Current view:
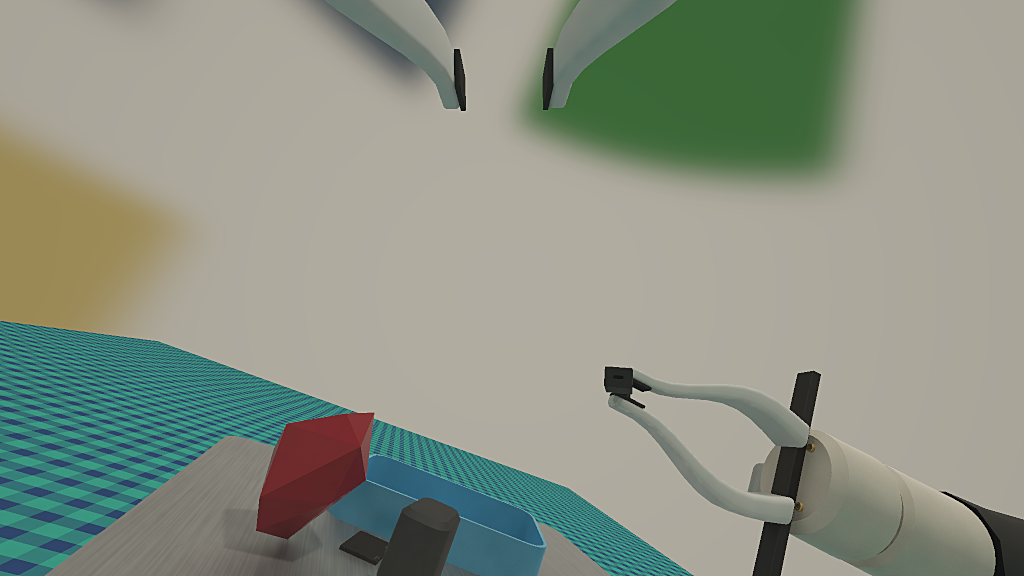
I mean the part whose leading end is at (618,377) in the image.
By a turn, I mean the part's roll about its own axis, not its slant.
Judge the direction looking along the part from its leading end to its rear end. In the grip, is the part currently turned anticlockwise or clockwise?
Anticlockwise
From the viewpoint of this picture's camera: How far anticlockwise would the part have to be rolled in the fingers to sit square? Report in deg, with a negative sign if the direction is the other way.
-18
